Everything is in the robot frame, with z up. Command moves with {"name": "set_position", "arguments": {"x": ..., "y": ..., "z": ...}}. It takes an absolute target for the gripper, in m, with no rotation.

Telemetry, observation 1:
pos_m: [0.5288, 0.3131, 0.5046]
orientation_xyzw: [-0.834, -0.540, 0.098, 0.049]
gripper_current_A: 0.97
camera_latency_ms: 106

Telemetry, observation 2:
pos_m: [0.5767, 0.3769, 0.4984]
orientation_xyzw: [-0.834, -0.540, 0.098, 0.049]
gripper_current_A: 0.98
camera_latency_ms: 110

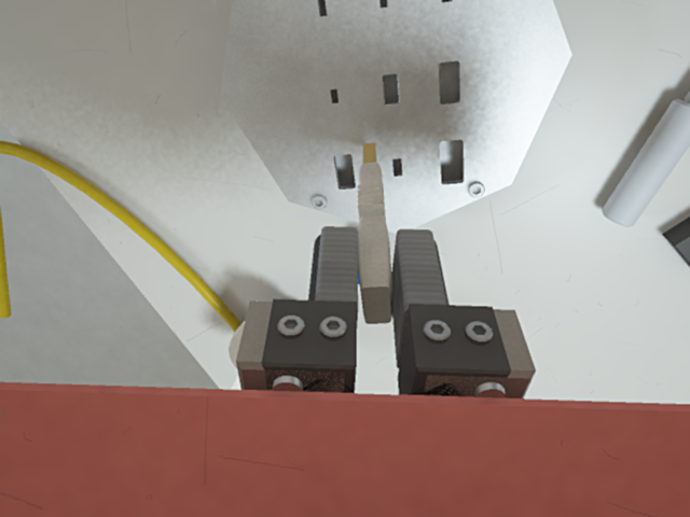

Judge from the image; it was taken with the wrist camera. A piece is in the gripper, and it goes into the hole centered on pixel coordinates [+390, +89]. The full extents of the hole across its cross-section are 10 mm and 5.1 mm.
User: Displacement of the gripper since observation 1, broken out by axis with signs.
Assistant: [0.0479, 0.0638, -0.0062]
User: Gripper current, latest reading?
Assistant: 0.98 A
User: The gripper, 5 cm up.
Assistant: {"name": "set_position", "arguments": {"x": 0.5767, "y": 0.3769, "z": 0.5484}}
